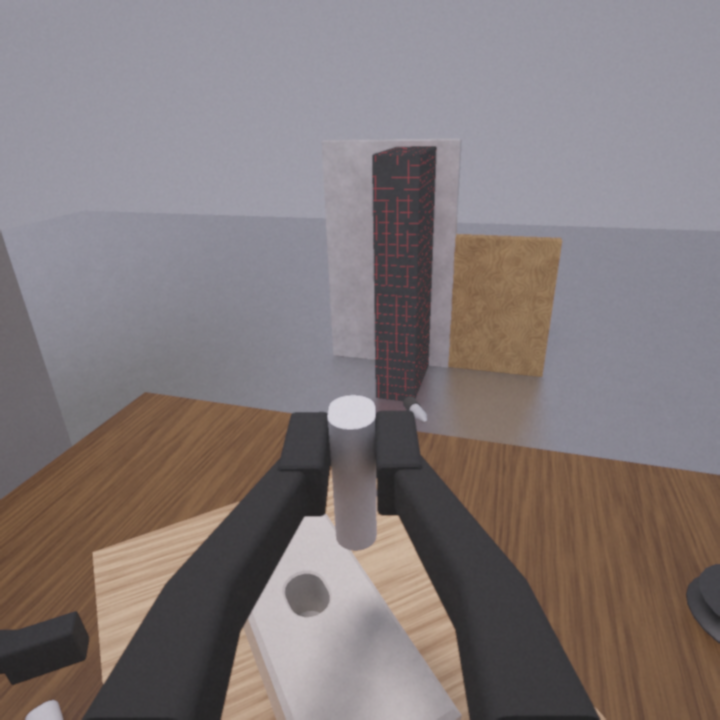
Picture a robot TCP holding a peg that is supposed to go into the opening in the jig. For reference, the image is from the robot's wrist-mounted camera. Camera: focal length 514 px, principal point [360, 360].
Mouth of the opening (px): [306, 592]
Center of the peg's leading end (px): [356, 529]
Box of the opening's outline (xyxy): [284, 572, 329, 615]
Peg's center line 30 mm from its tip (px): [353, 443]
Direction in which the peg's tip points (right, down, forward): [0.03, 0.90, 0.44]
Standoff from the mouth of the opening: 36 mm
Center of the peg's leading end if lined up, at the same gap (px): [298, 510]
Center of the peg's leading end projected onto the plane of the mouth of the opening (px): [359, 614]
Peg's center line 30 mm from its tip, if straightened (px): [353, 443]

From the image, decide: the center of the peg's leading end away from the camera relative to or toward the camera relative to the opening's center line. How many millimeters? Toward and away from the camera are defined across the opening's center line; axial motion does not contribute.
Toward, 10 mm

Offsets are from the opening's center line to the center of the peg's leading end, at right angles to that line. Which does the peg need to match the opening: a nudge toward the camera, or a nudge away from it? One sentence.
It needs a nudge away from the camera.

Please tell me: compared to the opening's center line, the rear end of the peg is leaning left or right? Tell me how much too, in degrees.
0°

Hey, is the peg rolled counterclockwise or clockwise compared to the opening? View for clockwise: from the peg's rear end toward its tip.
Clockwise

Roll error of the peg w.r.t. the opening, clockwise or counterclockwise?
Clockwise
